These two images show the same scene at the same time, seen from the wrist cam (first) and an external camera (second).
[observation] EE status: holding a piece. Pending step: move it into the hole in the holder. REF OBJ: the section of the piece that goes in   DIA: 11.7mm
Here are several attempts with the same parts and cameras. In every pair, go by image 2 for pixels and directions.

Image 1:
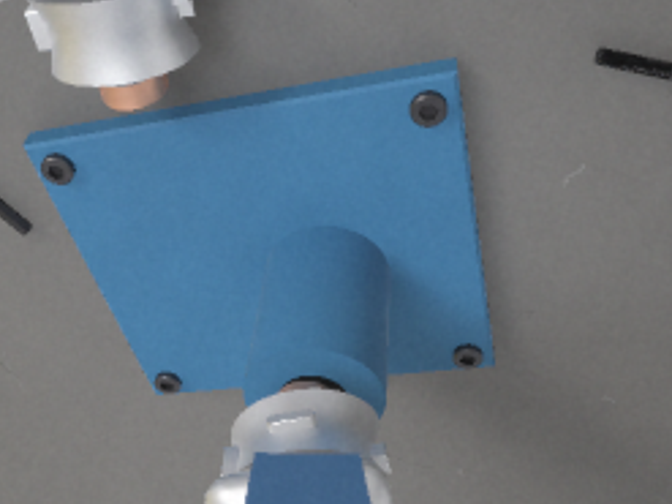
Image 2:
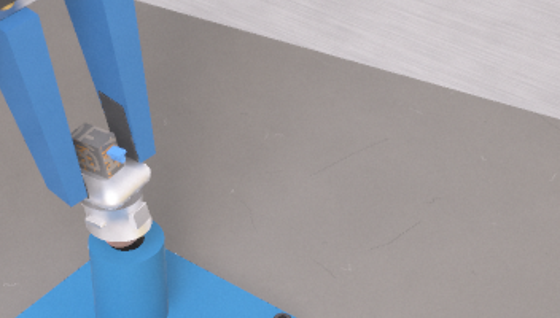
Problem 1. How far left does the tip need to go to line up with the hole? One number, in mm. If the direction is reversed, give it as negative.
-1.0

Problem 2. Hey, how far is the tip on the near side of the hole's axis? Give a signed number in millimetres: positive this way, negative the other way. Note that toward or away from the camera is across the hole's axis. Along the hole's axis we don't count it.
2.1

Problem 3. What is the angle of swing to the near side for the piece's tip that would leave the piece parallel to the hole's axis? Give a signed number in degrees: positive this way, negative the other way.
0

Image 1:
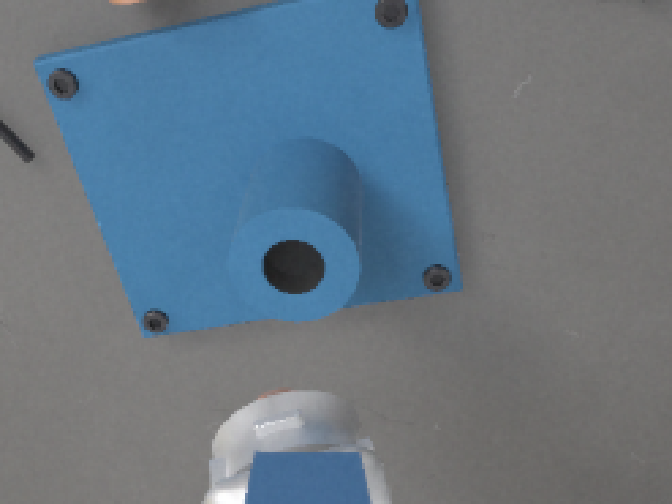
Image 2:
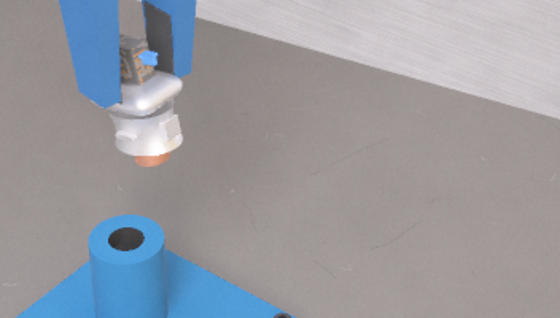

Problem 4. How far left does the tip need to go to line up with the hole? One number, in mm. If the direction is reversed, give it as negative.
11.0

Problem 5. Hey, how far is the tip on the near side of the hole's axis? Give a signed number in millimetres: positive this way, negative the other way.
-7.2

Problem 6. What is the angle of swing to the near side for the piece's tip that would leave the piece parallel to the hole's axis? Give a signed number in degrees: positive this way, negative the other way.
-9

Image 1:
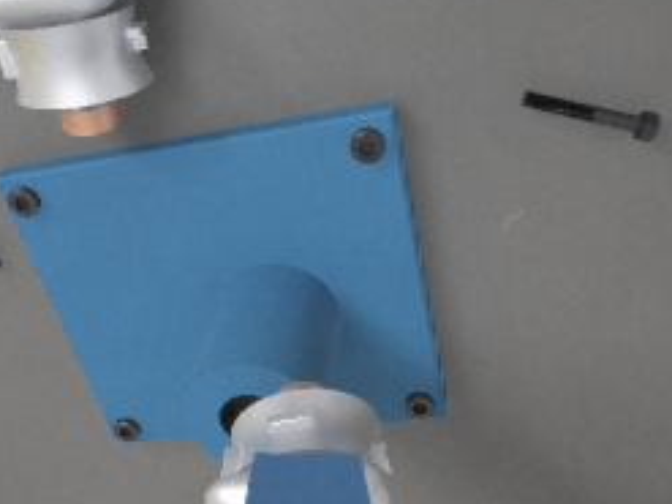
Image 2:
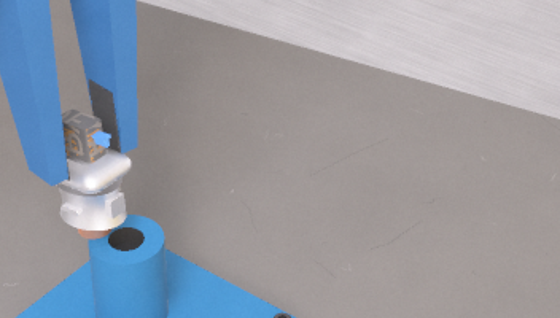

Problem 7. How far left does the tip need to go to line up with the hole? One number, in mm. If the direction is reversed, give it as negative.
-10.0

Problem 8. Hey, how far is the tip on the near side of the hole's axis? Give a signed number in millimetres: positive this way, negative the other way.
-5.4

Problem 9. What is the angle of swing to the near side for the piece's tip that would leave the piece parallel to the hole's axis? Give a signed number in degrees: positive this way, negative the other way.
-6

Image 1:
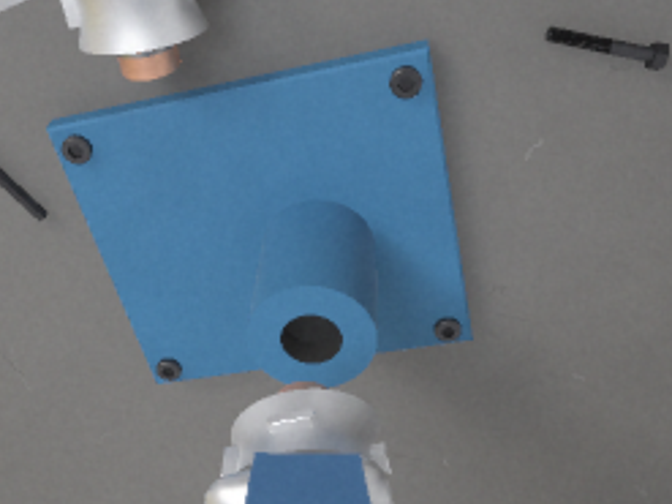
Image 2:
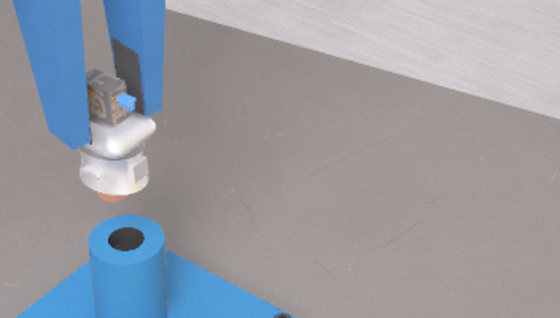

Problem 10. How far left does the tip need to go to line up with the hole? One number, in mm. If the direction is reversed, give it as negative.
-2.2

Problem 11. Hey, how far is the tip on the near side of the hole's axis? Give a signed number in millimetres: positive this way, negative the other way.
1.4

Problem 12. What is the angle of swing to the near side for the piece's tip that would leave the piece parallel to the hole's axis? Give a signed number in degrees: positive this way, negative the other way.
-2
